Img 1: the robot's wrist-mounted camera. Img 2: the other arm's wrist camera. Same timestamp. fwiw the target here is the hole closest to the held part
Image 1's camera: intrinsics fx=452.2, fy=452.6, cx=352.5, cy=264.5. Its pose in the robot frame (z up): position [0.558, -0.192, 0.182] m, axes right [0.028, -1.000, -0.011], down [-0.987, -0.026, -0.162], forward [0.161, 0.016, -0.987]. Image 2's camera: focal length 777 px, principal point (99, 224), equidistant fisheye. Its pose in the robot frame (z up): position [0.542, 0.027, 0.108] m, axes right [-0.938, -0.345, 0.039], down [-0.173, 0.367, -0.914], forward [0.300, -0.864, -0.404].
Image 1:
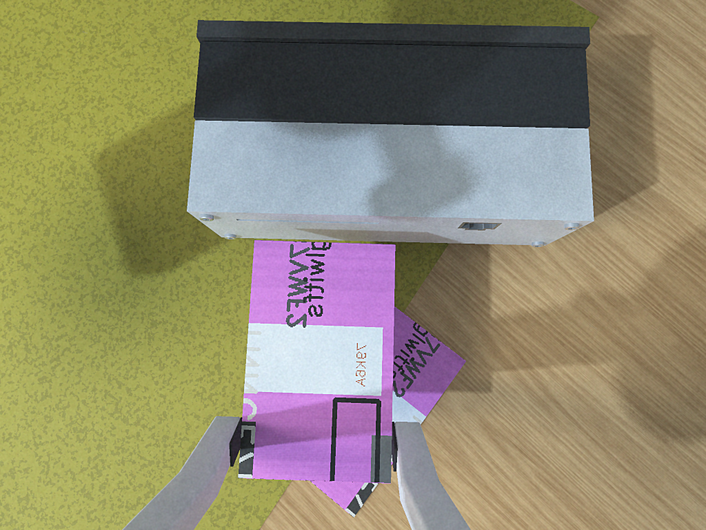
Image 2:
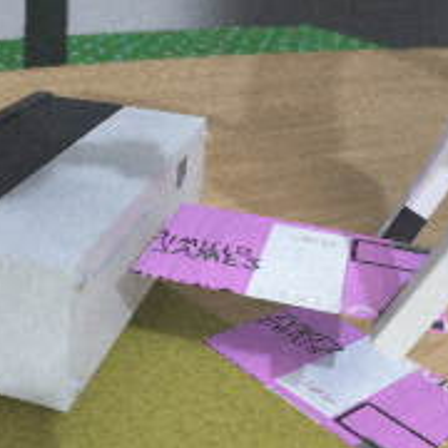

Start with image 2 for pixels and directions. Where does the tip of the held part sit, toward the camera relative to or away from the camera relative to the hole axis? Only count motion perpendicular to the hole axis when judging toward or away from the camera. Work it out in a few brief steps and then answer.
Image 2: tip at (158, 233), hole at (124, 240)
Image 1: tip at (324, 242), hole at (307, 221)
Let g be the gap along the axis, d the offset away from image 2's camera, and s the offset downward in image 2
s ≈ -3.8 mm
In image 2 it looks 9.6 mm out along the axis: 0.96 g + 0.27 d = 9.6
In image 1 it looks 7.0 mm across the axis (right is positive): 0.95 d - 0.32 s = 7.0
Solving: g = 8.3 mm, d = 6.1 mm
Final answer: away
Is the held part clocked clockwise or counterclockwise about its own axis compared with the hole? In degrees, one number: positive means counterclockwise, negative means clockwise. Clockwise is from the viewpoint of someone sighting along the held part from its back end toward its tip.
-1
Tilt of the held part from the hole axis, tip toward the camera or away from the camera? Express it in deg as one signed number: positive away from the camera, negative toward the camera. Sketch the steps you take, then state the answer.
If it were straight, the held part would be seen about 77° from end-on
It's seen about 77° from end-on
Its back end leans 77 - 77 = 0°
Final answer: 0
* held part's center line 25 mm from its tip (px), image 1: (322, 307)
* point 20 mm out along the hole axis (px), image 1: (305, 272)
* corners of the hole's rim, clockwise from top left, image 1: (236, 219), (378, 222), (377, 224), (238, 220)
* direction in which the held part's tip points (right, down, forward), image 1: [0.03, -0.99, 0.16]
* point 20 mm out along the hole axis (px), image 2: (190, 252)
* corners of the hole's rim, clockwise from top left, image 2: (151, 204), (151, 210), (92, 283), (92, 276)
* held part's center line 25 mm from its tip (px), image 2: (240, 248)
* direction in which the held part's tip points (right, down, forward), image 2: [-0.94, -0.18, 0.30]
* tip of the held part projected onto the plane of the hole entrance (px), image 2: (132, 228)
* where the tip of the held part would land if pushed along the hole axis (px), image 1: (325, 221)
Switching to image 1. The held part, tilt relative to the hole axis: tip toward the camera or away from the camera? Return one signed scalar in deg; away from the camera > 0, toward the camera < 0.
0
